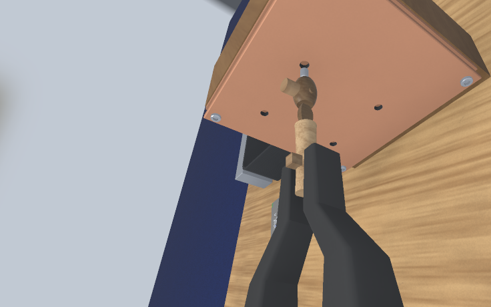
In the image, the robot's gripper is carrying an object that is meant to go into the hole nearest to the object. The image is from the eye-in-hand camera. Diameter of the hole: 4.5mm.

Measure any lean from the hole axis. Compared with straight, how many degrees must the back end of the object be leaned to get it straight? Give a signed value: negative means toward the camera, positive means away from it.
-6.8°
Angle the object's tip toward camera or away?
away
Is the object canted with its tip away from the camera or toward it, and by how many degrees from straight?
Tip toward the camera, 6.8°
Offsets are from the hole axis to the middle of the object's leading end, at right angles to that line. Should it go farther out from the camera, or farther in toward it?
Farther in toward the camera, 1.0 mm.
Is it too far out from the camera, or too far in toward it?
Too far out from the camera, 1.0 mm.
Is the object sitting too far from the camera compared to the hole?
Yes
